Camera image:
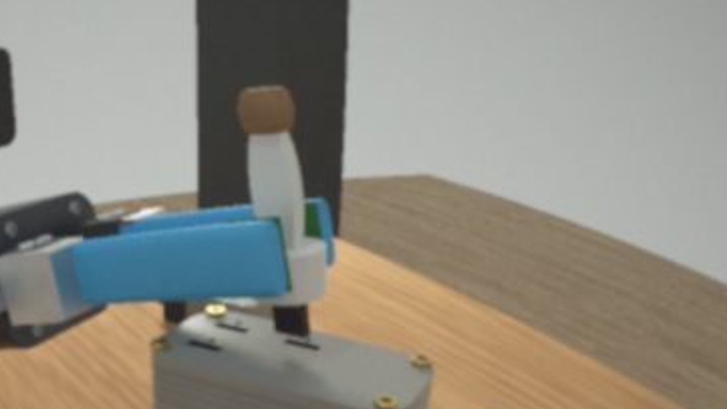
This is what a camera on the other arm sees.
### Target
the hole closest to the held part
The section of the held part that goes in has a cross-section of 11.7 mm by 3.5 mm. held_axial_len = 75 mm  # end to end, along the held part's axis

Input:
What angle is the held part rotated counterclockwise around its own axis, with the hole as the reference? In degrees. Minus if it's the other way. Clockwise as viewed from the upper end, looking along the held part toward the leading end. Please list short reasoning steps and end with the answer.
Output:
Across its leading end, its midline runs from (278, 330) to (306, 336)
Matched to the hole, that would run from (276, 332) to (308, 335)
So it's rolled about 14° clockwise
Answer: -14

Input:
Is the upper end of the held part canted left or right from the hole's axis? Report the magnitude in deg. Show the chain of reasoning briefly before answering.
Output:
Leading end at (292, 333)
50 mm back along its center line: (274, 173)
If it were straight, that would be at (299, 173)
The difference has a component of 25.6 px left
At about 3.53 px/mm, that's 25.6 / 3.53 = 7.3 mm
Its upper end leans asin(7.3 / 50) = 8° that way, so its leading end points right
Answer: 8 degrees left

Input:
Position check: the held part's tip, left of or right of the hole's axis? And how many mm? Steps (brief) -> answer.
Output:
Leading end at (292, 333), hole at (302, 344)
Gap along the axis ≈ 5.9 mm
Pushed straight in, it lands at (291, 351)
Its miss has a component of 10.0 px left
Scale that way ≈ 3.19 px/mm
Offset = 10.0 / 3.19 = 3.1 mm
Answer: 3.1 mm left

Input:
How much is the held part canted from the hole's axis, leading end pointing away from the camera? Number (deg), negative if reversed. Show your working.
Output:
If it were straight, the held part would be seen about 68° from end-on
It's seen about 69° from end-on
Its upper end leans 69 - 68 = 1° away from the camera, so its leading end points towards the camera
Answer: -1

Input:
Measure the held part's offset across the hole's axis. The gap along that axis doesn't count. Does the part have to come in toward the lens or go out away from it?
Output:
out

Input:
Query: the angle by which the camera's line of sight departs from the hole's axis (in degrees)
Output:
67

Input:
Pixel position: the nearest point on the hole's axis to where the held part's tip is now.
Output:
(303, 327)

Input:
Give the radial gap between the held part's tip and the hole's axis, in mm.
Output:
6.6
